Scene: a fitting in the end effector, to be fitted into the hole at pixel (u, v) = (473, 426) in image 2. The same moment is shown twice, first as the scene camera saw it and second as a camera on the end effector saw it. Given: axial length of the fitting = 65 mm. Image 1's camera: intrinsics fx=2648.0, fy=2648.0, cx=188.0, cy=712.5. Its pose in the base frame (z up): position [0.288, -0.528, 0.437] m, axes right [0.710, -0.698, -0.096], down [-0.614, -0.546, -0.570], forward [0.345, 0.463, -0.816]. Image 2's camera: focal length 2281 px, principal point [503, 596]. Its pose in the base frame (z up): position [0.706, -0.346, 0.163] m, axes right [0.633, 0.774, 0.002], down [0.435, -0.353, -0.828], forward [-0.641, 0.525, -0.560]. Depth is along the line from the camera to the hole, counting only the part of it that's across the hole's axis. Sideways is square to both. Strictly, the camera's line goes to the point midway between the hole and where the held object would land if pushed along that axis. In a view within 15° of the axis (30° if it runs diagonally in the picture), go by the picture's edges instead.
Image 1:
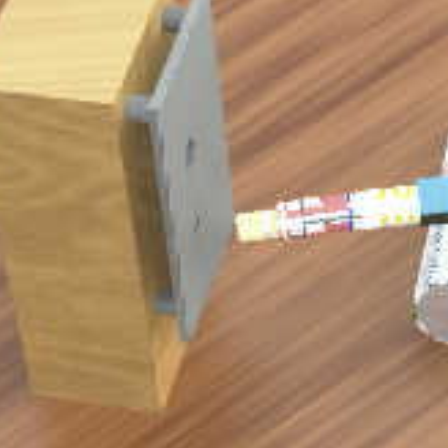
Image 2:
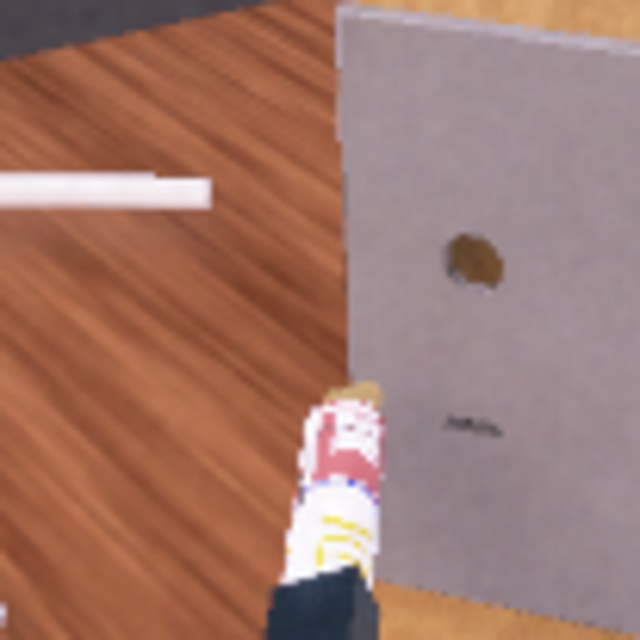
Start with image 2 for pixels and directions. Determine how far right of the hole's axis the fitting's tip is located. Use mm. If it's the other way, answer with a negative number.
-11.9
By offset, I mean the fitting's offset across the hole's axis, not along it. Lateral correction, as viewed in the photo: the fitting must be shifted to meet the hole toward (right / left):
Right
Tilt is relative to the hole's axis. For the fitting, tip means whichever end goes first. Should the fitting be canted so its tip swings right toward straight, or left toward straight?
Right
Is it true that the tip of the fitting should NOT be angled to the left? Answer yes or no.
yes
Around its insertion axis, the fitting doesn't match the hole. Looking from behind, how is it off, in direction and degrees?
Counter-clockwise by 19°
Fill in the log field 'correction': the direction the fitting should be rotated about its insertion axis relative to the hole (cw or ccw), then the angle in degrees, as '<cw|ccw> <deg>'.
cw 19
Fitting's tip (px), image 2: [350, 389]
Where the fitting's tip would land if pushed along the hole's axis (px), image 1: [183, 219]
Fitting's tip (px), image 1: [237, 226]
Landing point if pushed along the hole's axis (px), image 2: [395, 340]
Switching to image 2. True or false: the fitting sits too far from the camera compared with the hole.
False
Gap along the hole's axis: 11.5 mm
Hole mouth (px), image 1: [198, 220]
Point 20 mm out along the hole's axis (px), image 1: [291, 232]
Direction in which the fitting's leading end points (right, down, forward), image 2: [0.00, -0.57, 0.82]
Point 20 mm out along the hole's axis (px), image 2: [397, 520]
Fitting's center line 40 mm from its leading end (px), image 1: [432, 201]
